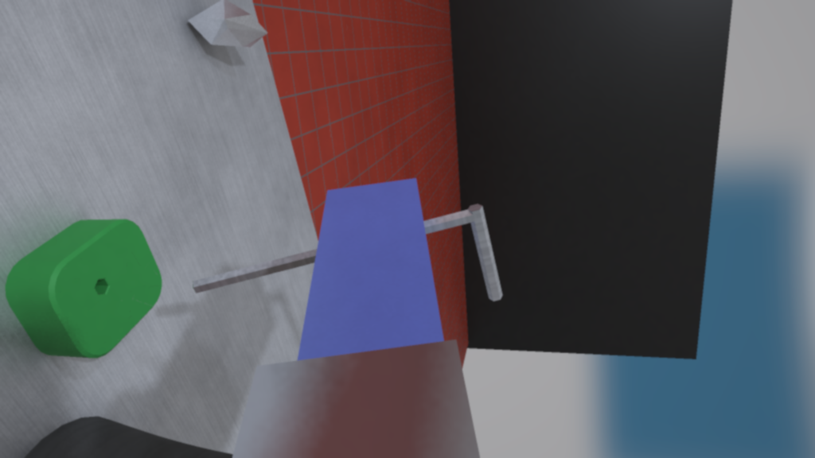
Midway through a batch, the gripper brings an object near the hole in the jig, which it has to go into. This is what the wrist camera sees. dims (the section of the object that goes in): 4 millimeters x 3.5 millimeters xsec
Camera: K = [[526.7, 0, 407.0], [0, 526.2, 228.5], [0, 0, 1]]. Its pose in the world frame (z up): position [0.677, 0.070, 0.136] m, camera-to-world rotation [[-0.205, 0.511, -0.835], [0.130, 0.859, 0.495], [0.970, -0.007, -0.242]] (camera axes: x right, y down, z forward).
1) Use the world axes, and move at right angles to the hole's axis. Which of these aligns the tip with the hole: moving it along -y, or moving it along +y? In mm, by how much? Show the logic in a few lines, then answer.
Move toward the bottom of the picture ≈ 0.5 mm, along [0.61, 0.79, 0.00]
Move to the far side ≈ -3.2 mm, along [-0.79, 0.61, 0.00]
y: 0.5 × 0.79 + -3.2 × 0.61 = -1.6 mm
=> -y, 1.6 mm

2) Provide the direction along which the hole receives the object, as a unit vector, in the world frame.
[0.00, 0.00, -1.00]

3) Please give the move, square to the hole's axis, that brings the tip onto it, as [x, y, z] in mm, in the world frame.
[2.9, -1.6, 0.0]

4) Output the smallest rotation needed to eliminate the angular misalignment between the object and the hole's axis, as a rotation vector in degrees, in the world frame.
[-8, 15, 0]

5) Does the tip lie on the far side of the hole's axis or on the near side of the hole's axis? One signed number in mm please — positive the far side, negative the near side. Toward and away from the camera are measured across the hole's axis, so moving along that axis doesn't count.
+3.2

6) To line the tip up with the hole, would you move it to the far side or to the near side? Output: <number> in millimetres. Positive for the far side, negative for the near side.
-3.2

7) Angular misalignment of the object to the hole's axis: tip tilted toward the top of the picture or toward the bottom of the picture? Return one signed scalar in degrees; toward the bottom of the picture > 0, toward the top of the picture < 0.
+15

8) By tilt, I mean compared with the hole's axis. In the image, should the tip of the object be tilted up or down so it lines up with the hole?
up

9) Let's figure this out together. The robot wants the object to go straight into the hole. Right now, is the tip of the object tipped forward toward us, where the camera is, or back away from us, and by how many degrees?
Forward toward us, 7 degrees.

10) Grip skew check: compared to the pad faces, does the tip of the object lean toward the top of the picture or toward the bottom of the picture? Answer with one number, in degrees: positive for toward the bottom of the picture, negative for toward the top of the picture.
+8
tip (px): (195, 286)
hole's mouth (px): (102, 286)
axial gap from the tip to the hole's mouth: 28.2 mm
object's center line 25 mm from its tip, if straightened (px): (277, 288)
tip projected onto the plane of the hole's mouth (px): (111, 285)
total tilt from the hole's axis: 17°
